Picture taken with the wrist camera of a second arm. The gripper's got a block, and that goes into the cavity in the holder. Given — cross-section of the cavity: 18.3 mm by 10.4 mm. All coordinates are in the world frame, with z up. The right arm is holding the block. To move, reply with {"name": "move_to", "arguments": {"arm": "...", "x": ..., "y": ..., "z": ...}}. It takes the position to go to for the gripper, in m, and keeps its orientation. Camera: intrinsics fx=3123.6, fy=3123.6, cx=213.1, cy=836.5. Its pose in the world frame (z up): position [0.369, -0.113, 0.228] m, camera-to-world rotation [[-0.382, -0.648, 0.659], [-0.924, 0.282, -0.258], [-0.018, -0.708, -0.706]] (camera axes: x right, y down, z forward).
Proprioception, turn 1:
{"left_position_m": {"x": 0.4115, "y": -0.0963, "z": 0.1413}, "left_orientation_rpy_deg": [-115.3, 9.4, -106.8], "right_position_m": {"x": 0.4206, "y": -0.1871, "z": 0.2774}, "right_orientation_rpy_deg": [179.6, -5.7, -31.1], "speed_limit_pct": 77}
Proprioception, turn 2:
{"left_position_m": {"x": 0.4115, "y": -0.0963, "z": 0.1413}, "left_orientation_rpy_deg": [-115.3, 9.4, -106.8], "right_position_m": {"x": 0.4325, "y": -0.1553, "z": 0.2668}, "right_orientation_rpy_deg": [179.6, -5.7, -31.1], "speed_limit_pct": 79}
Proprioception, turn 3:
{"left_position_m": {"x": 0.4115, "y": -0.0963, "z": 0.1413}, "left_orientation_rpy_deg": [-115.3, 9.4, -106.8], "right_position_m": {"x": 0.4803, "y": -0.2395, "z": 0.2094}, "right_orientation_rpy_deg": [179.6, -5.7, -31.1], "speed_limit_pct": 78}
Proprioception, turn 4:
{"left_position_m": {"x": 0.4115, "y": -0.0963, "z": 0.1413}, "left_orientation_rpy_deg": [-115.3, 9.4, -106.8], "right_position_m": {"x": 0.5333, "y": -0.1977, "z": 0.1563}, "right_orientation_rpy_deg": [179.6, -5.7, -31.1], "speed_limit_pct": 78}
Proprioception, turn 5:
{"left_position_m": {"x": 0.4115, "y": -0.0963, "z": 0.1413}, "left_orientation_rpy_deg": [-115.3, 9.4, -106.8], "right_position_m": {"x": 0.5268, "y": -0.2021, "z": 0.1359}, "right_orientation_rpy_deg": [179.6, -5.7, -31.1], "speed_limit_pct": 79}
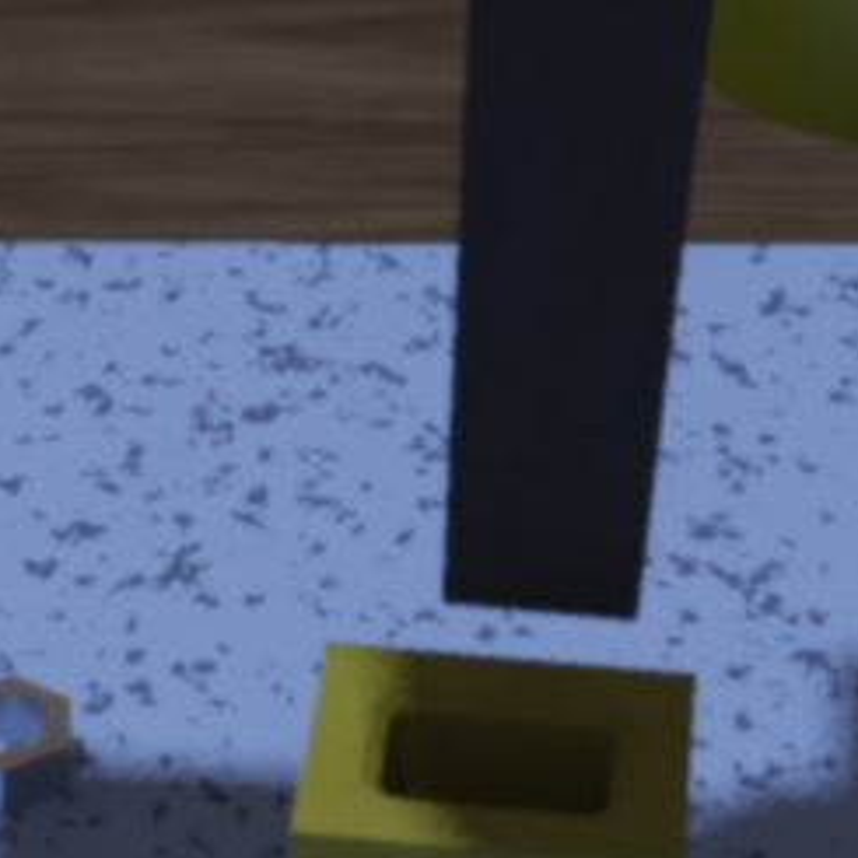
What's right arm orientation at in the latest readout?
[179.6, -5.7, -31.1]
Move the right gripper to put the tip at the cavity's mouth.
{"name": "move_to", "arguments": {"arm": "right", "x": 0.5184, "y": -0.1945, "z": 0.1280}}
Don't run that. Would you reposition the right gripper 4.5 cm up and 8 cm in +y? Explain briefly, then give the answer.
Now at {"x": 0.5268, "y": -0.2021, "z": 0.1359}
Move by {"x": 0.0000, "y": 0.0800, "z": 0.0450}
x: 0.5268 + 0.0000 = 0.5268
y: -0.2021 + 0.0800 = -0.1221
z: 0.1359 + 0.0450 = 0.1809
So: {"name": "move_to", "arguments": {"arm": "right", "x": 0.5268, "y": -0.1221, "z": 0.1809}}
